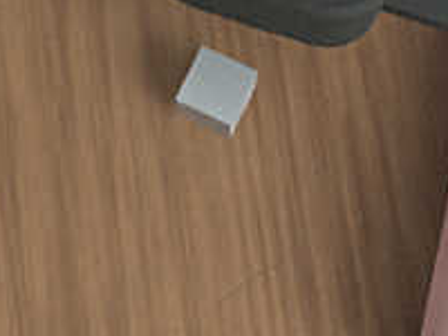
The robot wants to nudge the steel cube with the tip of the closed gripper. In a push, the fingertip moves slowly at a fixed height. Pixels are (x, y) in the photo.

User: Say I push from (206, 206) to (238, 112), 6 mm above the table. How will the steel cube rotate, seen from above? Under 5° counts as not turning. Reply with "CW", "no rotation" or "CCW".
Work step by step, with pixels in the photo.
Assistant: In the photo, it goes mostly up.
The center of mass is at (216, 93).
The push's line passes right of the center of mass.
Pushing up, right of the center of mass, turns it counterclockwise.
Answer: CCW
